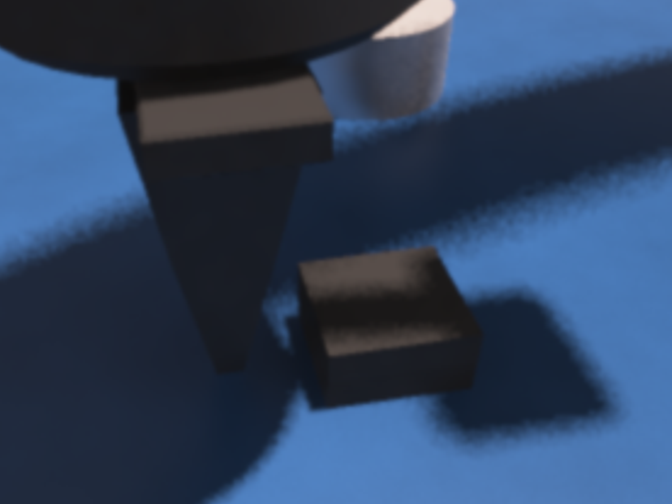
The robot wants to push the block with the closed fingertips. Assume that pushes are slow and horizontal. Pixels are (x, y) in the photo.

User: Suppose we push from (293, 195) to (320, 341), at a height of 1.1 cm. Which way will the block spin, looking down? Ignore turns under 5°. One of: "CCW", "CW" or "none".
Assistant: CCW
